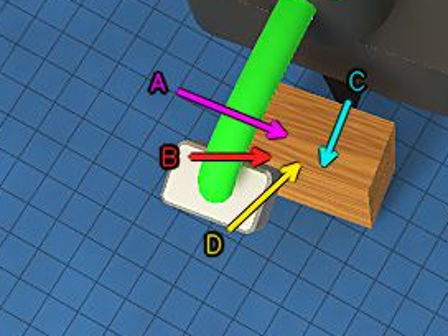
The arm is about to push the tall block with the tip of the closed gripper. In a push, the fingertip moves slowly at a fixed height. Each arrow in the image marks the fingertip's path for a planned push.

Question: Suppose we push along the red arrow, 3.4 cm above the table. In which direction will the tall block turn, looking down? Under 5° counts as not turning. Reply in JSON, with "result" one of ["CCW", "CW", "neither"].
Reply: {"result": "neither"}
